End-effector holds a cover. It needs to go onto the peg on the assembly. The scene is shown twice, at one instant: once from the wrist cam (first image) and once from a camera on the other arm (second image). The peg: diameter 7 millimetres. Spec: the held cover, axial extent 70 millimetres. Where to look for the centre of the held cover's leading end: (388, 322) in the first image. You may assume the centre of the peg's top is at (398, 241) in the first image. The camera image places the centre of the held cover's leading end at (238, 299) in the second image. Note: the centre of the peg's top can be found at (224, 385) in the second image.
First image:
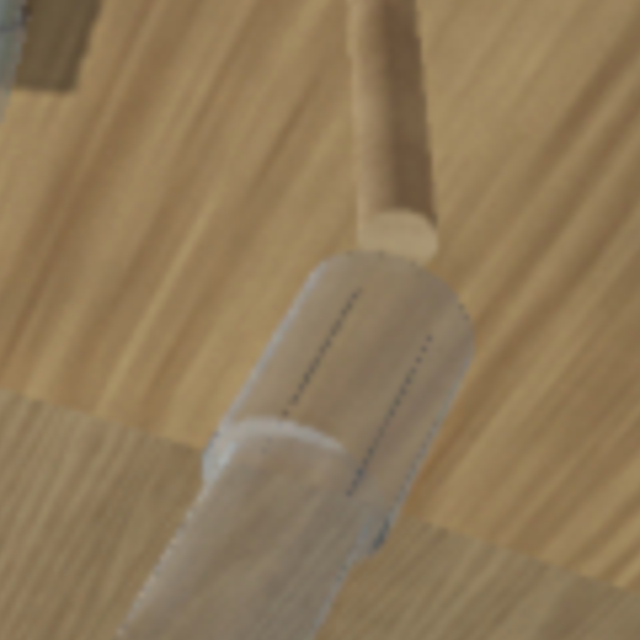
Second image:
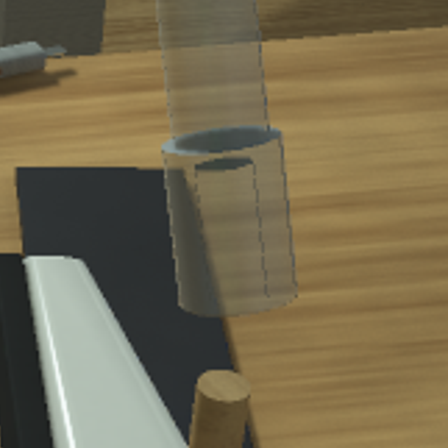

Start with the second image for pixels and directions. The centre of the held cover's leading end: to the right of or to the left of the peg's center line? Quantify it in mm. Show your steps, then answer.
Leading end at (238, 299), peg at (224, 385)
Gap along the axis ≈ 12.4 mm
Pushed straight on, it lands at (227, 376)
Its miss has a component of 2.1 px to the right
Scale that way ≈ 7.78 px/mm
Offset = 2.1 / 7.78 = 0.3 mm
Answer: right, 0.3 mm
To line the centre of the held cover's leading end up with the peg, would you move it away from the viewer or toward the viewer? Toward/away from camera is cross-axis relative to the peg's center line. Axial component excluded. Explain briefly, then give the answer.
The second image: leading end at (238, 299), peg at (224, 385)
The first image: leading end at (388, 322), peg at (398, 241)
Let g be the gap along the axis, d the offset away from the second image's camera, and s the offset to the right in the second image
s ≈ 0.3 mm
In the second image it looks 11.3 mm out along the axis: 0.81 g + 0.59 d = 11.3
In the first image it looks 6.6 mm out along the axis: 0.65 g - 0.6 d - 0.47 s = 6.6
Solving: g = 12.4 mm, d = 2.2 mm
Answer: toward
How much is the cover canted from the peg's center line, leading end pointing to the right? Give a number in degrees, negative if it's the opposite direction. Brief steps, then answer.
Leading end at (238, 299)
30 mm back along its center line: (213, 72)
If it were straight, that would be at (268, 94)
The difference has a component of 58.9 px to the left
At about 8.39 px/mm, that's 58.9 / 8.39 = 7.0 mm
Its back end leans asin(7.0 / 30) = 13° that way, so its leading end points to the right
Answer: 13
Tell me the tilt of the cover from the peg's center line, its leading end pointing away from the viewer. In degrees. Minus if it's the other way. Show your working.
If it were straight, the cover would be seen about 56° from end-on
It's seen about 73° from end-on
Its back end leans 73 - 56 = 17° away from the viewer, so its leading end points toward the viewer
Answer: -17
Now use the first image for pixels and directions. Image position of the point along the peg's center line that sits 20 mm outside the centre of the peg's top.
(406, 404)
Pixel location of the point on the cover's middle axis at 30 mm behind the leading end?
(249, 576)
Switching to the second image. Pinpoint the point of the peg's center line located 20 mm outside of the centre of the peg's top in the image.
(242, 259)
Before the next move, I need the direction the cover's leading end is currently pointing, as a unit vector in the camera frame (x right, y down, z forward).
[0.17, 0.95, 0.26]
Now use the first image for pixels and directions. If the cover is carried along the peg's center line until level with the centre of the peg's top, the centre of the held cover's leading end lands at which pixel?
(384, 225)
